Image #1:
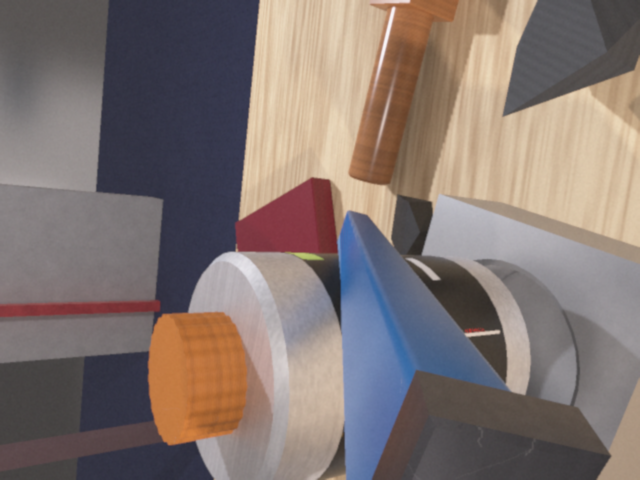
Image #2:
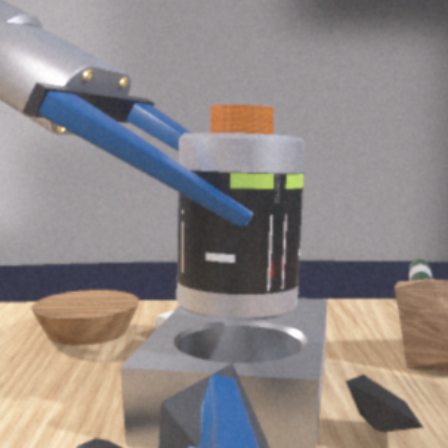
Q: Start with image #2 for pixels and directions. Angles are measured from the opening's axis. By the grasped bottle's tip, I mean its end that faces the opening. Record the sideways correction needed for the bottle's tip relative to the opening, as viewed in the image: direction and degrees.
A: Right, 2°
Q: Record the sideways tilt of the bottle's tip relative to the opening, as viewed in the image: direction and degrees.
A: Left, 2°
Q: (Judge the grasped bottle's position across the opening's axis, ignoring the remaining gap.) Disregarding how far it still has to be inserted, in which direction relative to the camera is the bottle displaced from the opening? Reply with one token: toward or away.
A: toward
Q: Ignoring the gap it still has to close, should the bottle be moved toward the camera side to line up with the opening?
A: No
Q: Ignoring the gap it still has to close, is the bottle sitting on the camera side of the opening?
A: Yes
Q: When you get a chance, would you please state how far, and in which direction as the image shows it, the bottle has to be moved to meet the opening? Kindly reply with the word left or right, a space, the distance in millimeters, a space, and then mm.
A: right 1.6 mm
